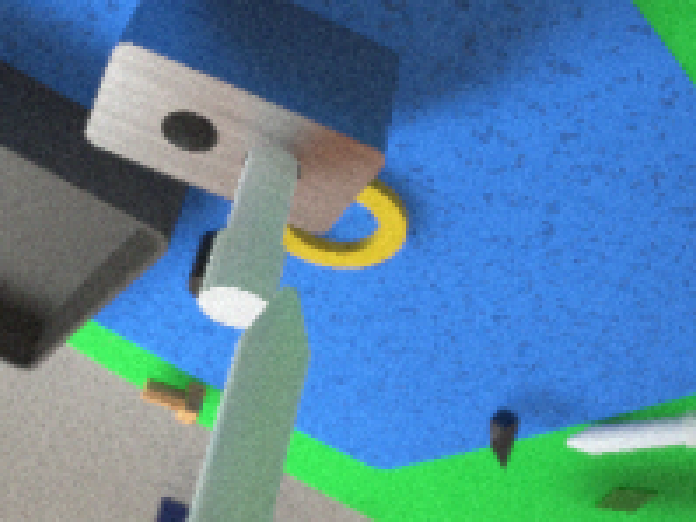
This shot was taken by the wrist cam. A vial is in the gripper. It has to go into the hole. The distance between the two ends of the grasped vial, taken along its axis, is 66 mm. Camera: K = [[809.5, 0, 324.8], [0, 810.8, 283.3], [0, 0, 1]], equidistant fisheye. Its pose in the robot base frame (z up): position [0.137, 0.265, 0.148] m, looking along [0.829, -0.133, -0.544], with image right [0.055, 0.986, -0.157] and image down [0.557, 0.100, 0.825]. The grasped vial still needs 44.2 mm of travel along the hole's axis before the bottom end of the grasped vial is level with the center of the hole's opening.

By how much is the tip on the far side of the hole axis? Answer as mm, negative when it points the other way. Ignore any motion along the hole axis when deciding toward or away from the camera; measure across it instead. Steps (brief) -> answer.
Tip at (290, 290), hole at (189, 132)
Gap along the axis ≈ 44.2 mm
Pushed straight in, it lands at (330, 105)
Its miss has a component of 65.6 px toward the camera
Scale that way ≈ 3.3 px/mm
Offset = 65.6 / 3.3 = 19.9 mm
Final answer: -19.9
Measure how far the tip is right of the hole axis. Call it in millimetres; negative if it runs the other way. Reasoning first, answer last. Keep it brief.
Tip at (290, 290), hole at (189, 132)
Gap along the axis ≈ 44.2 mm
Pushed straight in, it lands at (330, 105)
Its miss has a component of 127.5 px right
Scale that way ≈ 4.83 px/mm
Offset = 127.5 / 4.83 = 26.4 mm
Final answer: 26.4
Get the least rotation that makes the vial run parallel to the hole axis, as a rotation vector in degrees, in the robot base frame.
[-3, -3, 0]
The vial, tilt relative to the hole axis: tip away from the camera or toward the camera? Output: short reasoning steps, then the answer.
Tip at (290, 290)
30 mm back along its center line: (245, 461)
If it were straight, that would be at (254, 459)
The difference has a component of 5.3 px away from the camera
At about 2.34 px/mm, that's 5.3 / 2.34 = 2.3 mm
Its back end leans asin(2.3 / 30) = 4° that way, so its tip points toward the camera
Final answer: toward
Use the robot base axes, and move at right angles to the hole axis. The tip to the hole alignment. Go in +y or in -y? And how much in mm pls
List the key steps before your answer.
Move right ≈ -26.4 mm, along [0.32, 0.95, 0.00]
Move away from the camera ≈ 19.9 mm, along [0.95, -0.32, 0.00]
y: -26.4 × 0.95 + 19.9 × -0.32 = -31.4 mm
Final answer: -y, 31.4 mm
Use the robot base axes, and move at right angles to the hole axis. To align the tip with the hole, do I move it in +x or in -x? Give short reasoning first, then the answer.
Move right ≈ -26.4 mm, along [0.32, 0.95, 0.00]
Move away from the camera ≈ 19.9 mm, along [0.95, -0.32, 0.00]
x: -26.4 × 0.32 + 19.9 × 0.95 = 10.5 mm
Final answer: +x
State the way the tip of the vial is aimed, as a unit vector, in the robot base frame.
[-0.06, 0.05, -1.00]
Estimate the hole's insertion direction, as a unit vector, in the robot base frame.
[0.00, 0.00, -1.00]
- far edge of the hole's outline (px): (185, 150)
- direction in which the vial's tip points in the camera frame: [0.21, -0.85, 0.48]
